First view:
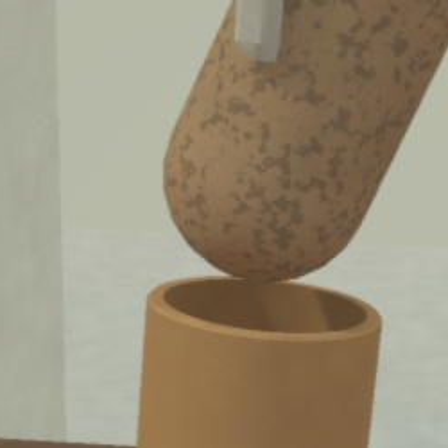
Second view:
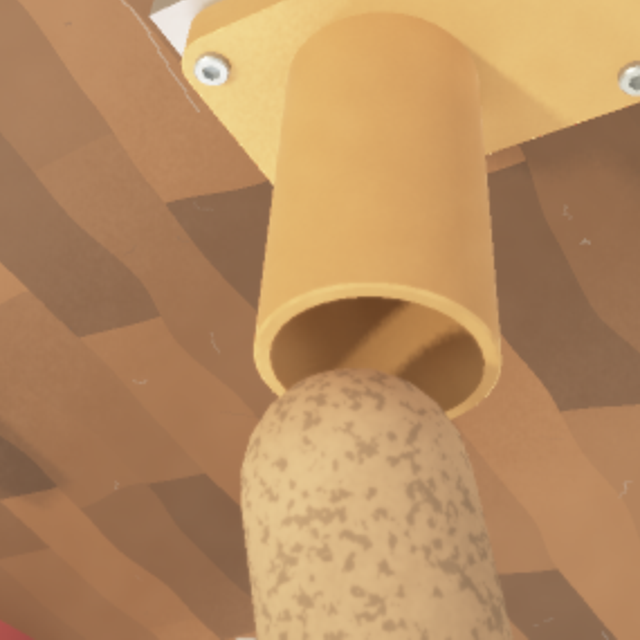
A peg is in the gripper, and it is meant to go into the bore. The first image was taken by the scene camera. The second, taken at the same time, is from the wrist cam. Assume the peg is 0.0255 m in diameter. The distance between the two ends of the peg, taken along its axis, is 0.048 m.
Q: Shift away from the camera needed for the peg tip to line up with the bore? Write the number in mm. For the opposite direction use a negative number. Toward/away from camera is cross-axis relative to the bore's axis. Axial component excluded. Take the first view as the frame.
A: 1

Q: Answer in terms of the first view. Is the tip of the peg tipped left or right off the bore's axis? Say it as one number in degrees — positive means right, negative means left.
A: -20

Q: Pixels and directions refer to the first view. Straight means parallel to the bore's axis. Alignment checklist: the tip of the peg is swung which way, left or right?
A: left

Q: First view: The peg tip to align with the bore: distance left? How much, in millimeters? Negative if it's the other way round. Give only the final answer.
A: -5
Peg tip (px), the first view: x=225, y=268
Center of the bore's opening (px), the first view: x=266, y=304
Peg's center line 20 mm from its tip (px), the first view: x=293, y=123
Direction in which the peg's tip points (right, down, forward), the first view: [-0.45, 0.86, 0.23]
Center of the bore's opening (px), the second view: x=375, y=364
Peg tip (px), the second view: x=336, y=377
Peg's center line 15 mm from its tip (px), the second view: x=360, y=510
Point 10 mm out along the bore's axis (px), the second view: x=374, y=438
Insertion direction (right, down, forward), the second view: [0.11, -0.66, 0.75]
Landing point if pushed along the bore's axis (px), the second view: x=338, y=344
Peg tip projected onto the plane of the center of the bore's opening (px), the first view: x=222, y=303
